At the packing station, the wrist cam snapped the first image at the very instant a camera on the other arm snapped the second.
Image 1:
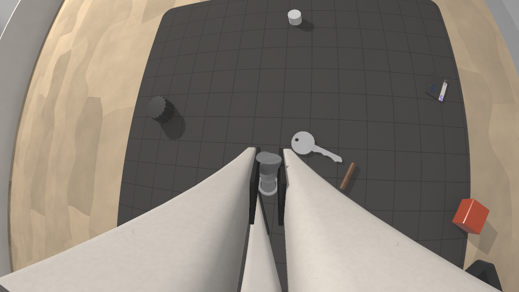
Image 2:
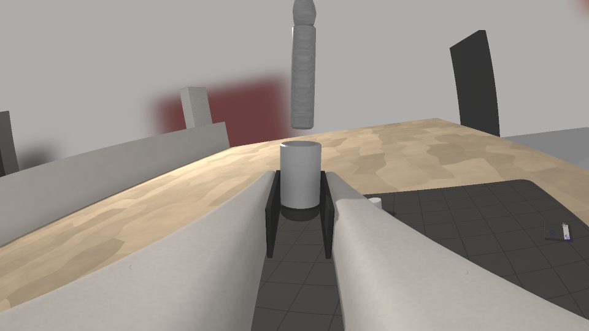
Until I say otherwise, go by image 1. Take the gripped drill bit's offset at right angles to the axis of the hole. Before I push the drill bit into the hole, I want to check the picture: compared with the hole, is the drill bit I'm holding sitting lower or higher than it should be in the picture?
higher
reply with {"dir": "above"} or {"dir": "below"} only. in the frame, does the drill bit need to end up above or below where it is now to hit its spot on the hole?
{"dir": "below"}
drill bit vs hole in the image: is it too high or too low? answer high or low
high
